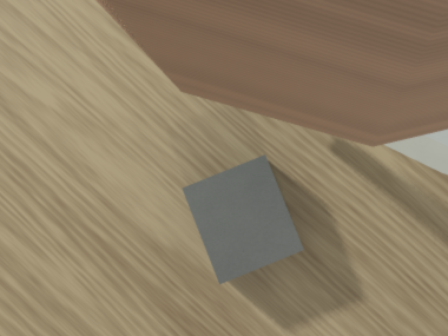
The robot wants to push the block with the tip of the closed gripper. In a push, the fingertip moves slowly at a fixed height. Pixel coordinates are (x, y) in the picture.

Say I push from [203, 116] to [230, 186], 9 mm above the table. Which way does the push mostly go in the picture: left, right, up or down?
down

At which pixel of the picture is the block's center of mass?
[243, 218]

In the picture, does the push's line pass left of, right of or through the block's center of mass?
Through it

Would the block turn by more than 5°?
No.
